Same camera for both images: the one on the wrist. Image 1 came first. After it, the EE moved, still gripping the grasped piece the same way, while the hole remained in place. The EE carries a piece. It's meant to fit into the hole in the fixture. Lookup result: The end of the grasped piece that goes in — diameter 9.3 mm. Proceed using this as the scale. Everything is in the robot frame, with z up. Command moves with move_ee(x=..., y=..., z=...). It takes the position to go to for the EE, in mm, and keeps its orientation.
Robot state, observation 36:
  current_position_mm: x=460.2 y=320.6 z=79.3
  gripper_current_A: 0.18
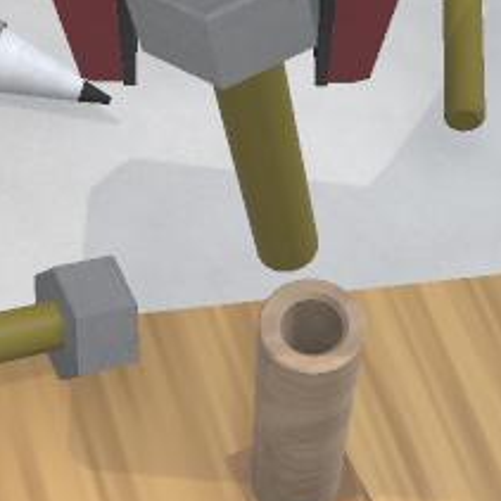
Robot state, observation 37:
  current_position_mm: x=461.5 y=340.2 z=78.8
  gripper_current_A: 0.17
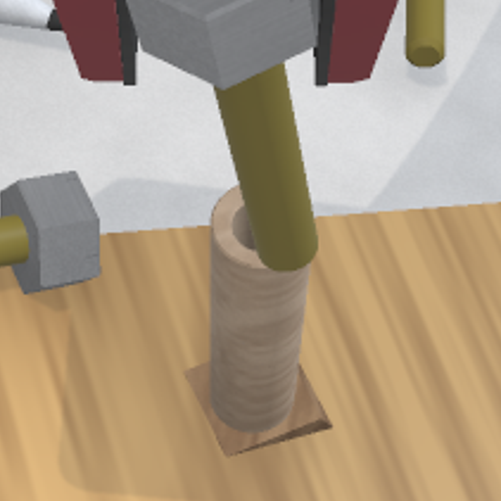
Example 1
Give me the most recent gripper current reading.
0.17 A
